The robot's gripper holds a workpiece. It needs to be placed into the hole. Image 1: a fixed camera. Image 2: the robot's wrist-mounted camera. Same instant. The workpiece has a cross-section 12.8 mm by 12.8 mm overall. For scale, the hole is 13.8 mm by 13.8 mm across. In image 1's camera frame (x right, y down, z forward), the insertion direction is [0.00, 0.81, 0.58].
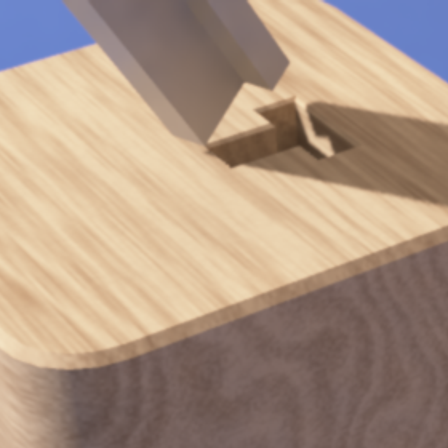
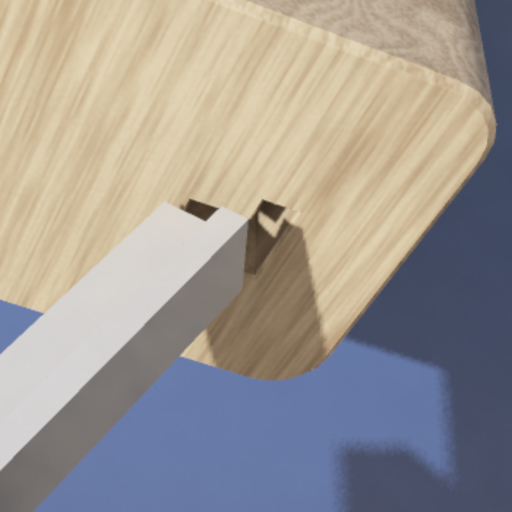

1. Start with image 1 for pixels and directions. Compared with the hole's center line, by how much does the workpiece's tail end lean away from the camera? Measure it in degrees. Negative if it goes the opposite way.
-24
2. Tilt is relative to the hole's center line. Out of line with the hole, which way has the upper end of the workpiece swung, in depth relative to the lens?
Toward the lens
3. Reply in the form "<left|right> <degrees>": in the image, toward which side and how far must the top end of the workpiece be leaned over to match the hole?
right 21
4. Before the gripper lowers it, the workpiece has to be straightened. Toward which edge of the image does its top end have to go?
Right
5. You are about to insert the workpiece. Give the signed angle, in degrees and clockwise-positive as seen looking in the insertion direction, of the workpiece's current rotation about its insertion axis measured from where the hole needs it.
-21°
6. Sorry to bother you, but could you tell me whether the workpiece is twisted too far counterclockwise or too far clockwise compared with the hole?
Counterclockwise
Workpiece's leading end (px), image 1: (217, 94)
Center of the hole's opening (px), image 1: (273, 138)
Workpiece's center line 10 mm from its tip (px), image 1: (177, 42)
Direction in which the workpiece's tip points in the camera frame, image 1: [0.31, 0.44, 0.84]
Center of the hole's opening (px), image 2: (229, 231)
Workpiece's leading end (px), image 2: (204, 234)
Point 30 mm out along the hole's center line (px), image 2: (222, 406)
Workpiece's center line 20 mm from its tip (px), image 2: (111, 325)
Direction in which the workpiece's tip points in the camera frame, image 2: [0.59, -0.55, 0.59]
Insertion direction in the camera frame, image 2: [0.08, -0.69, 0.72]
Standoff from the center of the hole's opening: 5.7 mm
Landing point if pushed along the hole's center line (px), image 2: (205, 204)
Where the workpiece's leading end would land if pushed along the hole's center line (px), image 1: (222, 139)
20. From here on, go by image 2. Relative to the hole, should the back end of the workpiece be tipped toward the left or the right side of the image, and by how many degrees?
Toward the right side, 32 degrees
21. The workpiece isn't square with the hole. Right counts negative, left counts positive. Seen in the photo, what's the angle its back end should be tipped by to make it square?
-32°
